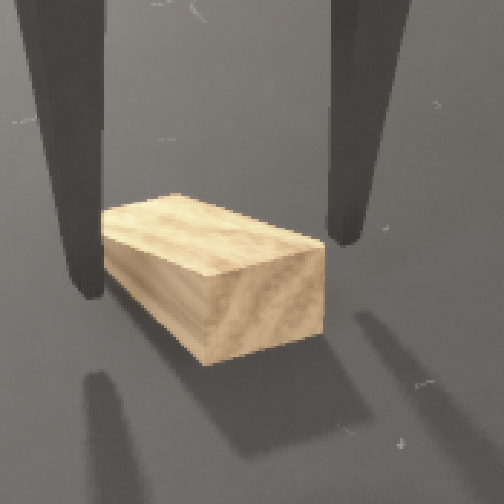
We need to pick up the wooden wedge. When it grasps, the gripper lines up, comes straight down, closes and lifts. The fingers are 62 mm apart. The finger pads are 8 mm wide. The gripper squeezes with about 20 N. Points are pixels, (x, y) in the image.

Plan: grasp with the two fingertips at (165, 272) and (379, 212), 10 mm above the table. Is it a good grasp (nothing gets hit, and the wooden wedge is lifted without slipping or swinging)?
No.
